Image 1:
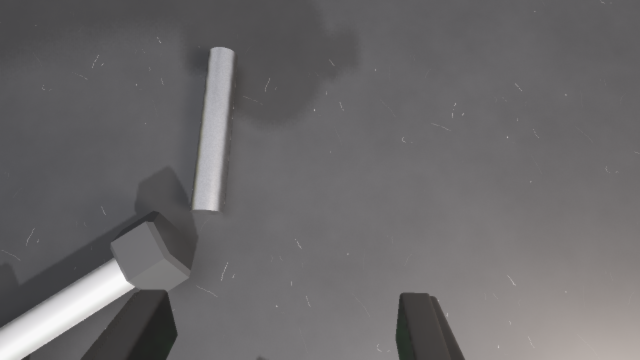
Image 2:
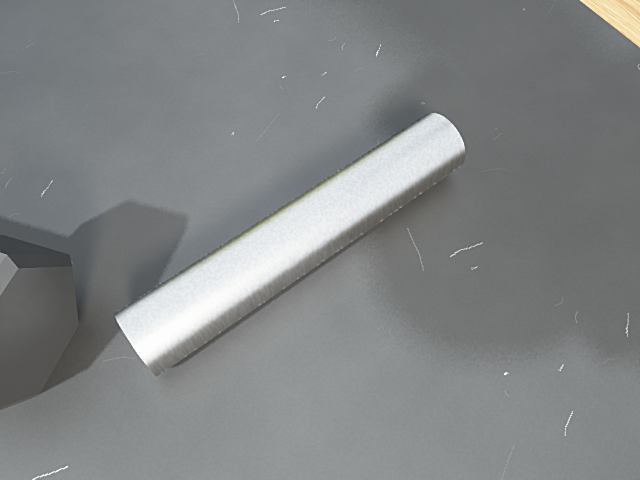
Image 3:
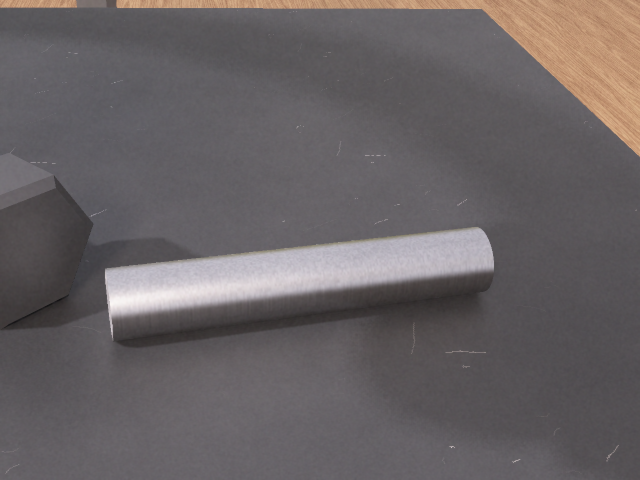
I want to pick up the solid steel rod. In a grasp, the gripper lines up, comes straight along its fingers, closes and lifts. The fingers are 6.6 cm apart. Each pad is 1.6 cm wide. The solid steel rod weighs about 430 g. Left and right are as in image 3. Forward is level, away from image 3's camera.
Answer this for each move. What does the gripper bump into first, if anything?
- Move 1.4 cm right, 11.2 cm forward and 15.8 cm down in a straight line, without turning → The dumbbell
